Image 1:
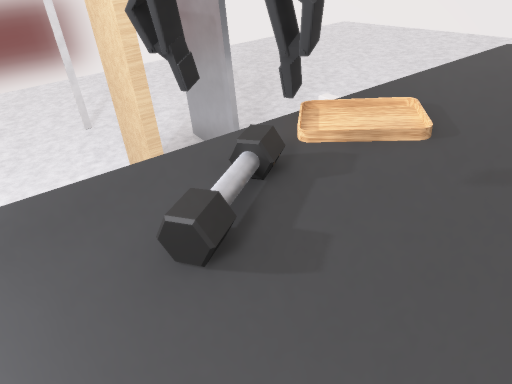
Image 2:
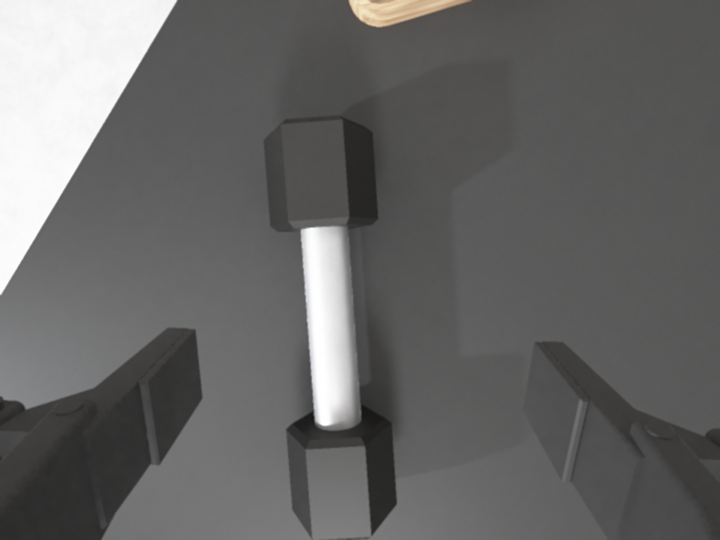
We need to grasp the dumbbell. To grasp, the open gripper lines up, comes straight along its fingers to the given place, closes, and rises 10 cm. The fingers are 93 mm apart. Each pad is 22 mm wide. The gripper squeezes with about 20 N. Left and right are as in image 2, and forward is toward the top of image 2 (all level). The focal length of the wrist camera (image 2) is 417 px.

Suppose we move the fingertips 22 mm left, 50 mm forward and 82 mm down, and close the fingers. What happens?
It slips out of the fingers as they lift.

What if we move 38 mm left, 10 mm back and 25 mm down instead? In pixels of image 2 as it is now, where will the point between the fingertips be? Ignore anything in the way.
(253, 377)

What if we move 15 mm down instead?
(363, 357)
